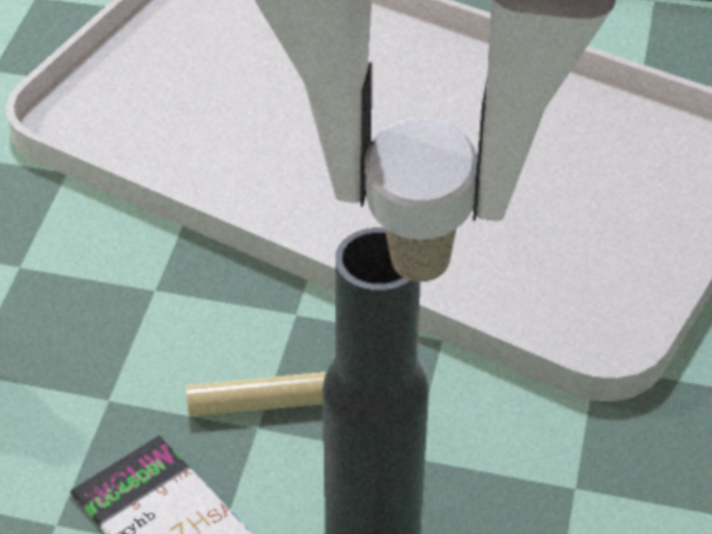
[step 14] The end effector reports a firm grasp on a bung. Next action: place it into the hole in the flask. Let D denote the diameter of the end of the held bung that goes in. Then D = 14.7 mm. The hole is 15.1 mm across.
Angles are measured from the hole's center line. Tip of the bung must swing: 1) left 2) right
1

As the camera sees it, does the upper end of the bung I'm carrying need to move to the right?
Yes

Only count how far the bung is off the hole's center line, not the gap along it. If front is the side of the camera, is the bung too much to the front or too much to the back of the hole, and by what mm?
Too much to the front, 5.8 mm.

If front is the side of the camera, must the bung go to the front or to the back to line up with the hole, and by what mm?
To the back, 5.8 mm.

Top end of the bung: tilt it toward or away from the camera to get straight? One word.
away

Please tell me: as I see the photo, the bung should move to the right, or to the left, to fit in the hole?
To the left

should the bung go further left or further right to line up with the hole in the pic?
further left
